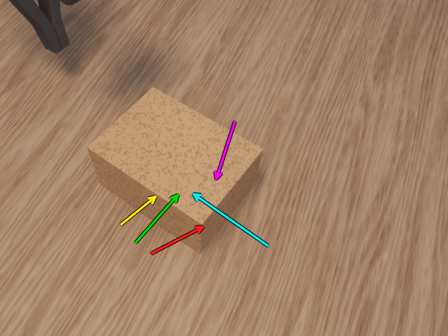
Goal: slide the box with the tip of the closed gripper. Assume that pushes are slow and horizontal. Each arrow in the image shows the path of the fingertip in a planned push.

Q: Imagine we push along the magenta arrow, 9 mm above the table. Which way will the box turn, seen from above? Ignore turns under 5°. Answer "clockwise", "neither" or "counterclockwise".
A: clockwise
